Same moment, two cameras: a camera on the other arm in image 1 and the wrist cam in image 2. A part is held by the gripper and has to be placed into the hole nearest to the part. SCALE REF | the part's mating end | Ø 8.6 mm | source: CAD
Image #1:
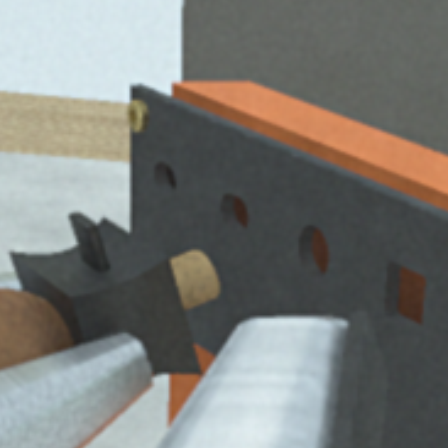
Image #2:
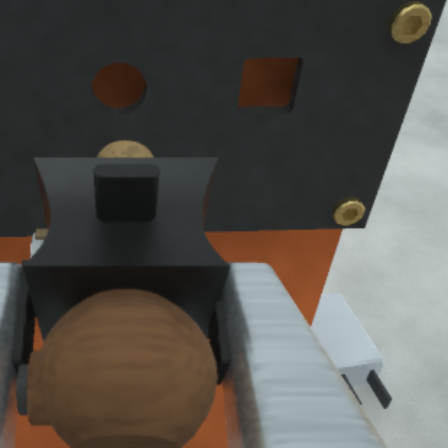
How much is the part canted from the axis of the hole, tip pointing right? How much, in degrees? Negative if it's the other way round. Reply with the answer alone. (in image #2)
2.9

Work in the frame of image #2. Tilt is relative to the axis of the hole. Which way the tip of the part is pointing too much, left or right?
It points too much to the right.

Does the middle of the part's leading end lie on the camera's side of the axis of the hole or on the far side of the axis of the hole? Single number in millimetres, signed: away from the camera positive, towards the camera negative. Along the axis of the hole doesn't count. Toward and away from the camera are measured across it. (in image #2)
1

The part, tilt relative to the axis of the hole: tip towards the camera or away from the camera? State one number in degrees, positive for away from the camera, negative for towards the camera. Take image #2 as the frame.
-15.9

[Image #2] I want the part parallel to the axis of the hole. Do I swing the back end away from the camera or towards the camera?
Towards

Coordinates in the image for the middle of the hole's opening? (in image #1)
(313, 251)

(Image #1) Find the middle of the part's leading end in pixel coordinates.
(206, 273)

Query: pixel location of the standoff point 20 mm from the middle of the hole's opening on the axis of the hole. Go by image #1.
(213, 265)

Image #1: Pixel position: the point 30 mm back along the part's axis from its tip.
(32, 344)

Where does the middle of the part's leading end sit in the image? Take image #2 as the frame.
(125, 160)

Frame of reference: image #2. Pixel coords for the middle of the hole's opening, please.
(119, 89)

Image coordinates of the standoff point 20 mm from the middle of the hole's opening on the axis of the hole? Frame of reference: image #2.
(123, 148)

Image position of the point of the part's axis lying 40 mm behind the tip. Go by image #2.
(126, 422)

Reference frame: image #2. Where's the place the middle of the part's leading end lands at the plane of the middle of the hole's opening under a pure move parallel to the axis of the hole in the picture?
(120, 96)

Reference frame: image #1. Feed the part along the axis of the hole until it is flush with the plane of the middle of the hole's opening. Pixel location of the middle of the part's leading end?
(313, 258)

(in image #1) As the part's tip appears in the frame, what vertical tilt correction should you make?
Tip tilted down
